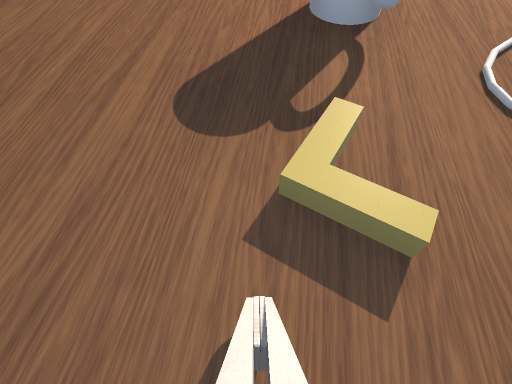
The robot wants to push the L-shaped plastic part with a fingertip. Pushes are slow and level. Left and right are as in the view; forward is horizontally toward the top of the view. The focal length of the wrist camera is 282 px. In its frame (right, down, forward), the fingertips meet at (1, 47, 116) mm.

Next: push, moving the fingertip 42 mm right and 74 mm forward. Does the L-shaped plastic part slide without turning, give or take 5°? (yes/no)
no

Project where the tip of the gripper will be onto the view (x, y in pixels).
(333, 166)

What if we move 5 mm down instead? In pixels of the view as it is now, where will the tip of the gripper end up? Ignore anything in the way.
(259, 309)

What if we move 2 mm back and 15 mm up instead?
(259, 302)
